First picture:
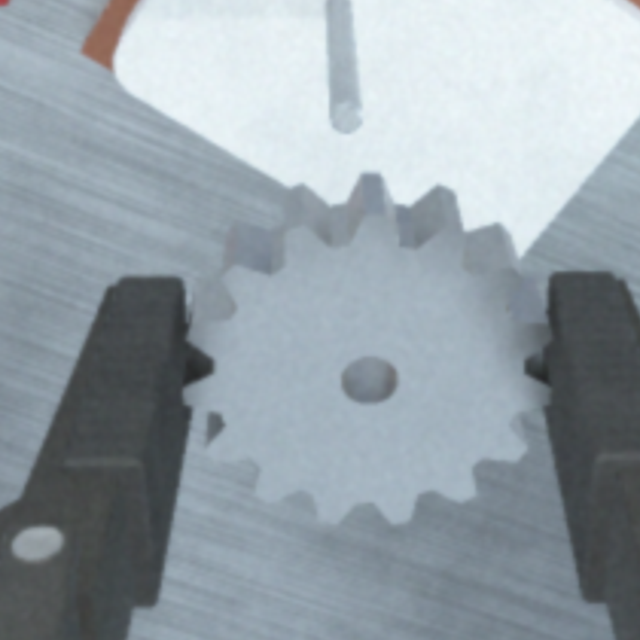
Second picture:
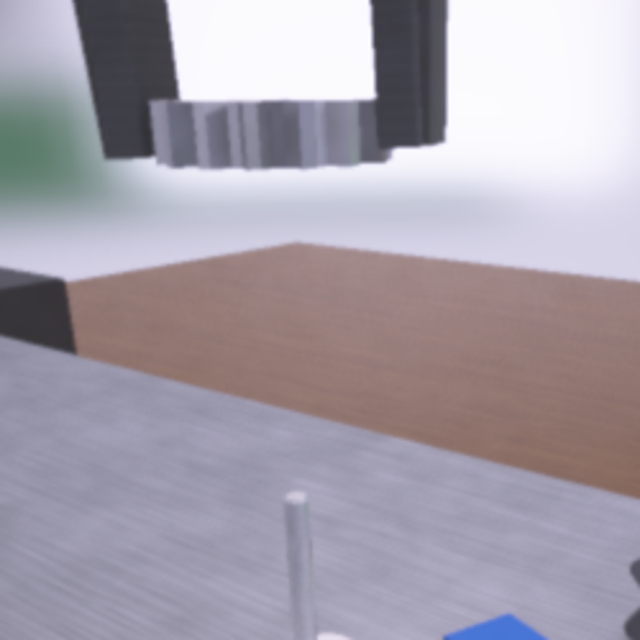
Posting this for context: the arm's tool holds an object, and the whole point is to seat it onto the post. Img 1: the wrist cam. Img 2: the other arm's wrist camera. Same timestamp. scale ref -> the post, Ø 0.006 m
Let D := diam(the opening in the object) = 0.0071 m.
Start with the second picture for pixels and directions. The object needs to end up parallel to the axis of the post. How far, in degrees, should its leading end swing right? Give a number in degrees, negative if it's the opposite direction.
0
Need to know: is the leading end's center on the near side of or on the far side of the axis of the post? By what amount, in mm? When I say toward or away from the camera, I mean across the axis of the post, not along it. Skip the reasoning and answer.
1 mm to the far side
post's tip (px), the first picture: (346,119)
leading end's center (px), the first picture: (365,331)
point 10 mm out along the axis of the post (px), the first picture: (348,142)
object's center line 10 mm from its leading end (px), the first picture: (369,374)
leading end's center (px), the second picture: (276,161)
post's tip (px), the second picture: (295,495)
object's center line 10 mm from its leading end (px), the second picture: (273,107)
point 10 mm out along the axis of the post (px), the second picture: (293,454)
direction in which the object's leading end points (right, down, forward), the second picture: [0.01, 0.92, 0.40]
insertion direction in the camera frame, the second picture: [0.01, 0.92, 0.40]
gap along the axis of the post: 72 mm
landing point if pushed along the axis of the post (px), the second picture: (298,494)
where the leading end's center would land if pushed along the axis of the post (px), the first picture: (348,116)
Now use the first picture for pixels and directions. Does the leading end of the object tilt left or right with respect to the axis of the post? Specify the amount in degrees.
0°
